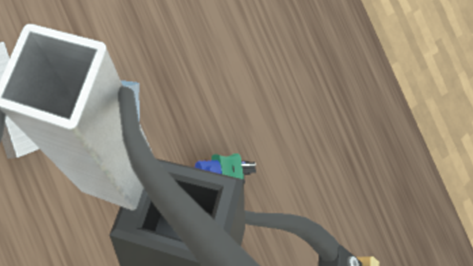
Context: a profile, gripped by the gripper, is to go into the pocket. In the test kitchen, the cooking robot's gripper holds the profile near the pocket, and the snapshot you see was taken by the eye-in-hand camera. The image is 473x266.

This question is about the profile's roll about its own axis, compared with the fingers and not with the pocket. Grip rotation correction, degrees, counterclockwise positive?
+20°
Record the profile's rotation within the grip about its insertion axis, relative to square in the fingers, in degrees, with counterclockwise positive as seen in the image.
-20°
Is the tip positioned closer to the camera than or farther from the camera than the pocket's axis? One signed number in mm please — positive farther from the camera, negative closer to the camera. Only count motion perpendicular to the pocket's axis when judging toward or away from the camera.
6
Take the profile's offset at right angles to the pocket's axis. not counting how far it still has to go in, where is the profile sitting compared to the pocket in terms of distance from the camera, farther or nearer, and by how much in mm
farther, 6 mm
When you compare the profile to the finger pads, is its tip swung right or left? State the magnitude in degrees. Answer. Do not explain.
Right, 15 degrees
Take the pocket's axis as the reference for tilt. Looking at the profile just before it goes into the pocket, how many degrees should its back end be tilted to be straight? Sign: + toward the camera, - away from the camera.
-18°
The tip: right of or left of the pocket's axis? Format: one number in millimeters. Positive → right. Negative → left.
-18
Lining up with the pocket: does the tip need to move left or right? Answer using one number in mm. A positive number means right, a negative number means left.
18
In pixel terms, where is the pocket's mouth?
[180, 206]
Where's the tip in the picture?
[116, 171]
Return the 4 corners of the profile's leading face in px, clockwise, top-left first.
[99, 135], [154, 153], [135, 211], [78, 190]
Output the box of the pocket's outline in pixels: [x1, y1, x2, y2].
[141, 173, 218, 243]
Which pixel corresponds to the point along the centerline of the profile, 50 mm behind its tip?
[84, 125]
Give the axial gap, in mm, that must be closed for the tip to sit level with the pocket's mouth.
20 mm
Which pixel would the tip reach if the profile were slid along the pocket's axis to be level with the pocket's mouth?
[125, 202]
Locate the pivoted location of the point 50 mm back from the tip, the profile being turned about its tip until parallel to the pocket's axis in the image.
[88, 75]
